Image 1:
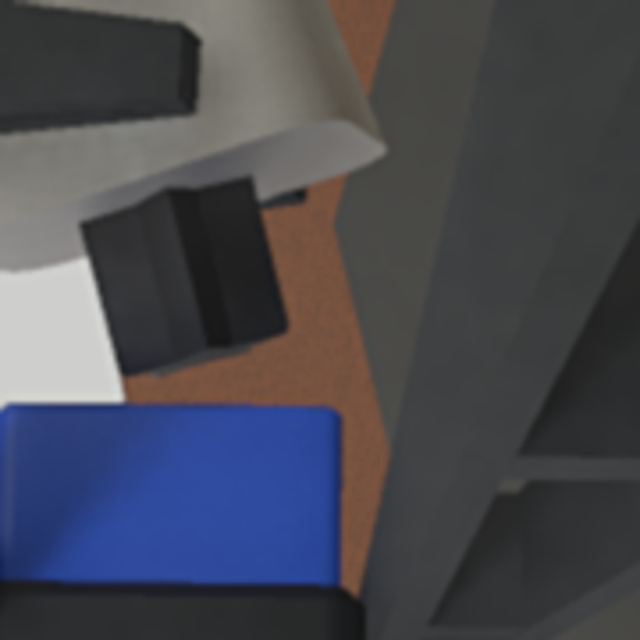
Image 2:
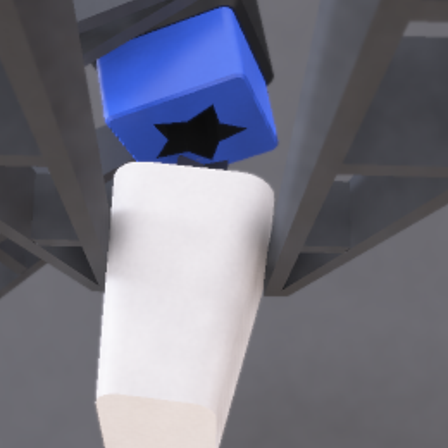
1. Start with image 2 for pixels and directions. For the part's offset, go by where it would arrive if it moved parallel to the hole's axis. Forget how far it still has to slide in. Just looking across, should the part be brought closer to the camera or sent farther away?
closer
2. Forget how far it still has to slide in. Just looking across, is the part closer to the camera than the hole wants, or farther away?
farther away
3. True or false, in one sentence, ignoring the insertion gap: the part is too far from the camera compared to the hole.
True, it is too far from the camera.
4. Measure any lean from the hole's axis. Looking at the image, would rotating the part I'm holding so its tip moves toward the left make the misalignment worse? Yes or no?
No
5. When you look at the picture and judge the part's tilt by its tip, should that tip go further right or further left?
The tip should go further left.
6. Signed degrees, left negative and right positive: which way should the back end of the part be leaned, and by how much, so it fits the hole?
+16°
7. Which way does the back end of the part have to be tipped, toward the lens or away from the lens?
Away from the lens
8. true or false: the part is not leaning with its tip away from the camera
false
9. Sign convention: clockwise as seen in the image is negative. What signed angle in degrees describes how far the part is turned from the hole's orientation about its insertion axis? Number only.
-19
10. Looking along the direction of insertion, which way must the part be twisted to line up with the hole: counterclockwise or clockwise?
counterclockwise
